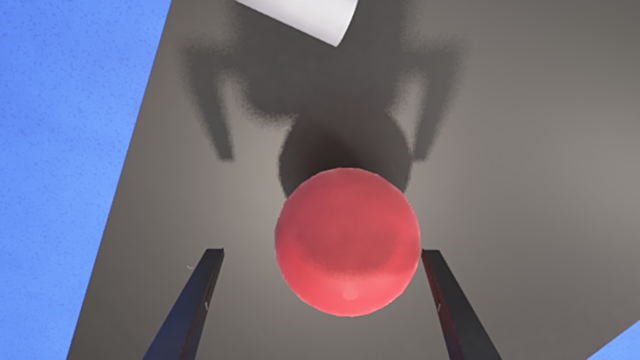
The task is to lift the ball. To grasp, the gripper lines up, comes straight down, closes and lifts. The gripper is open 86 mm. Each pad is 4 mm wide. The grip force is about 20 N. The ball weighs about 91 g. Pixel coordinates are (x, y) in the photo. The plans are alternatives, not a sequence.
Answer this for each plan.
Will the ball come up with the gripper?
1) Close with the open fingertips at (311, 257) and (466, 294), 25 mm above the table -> No.
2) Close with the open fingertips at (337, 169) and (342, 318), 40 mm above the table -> Yes.
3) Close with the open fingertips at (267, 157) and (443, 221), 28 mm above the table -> No.
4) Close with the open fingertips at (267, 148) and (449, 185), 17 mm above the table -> No.
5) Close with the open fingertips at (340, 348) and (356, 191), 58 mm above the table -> No.
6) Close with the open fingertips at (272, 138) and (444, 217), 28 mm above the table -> No.
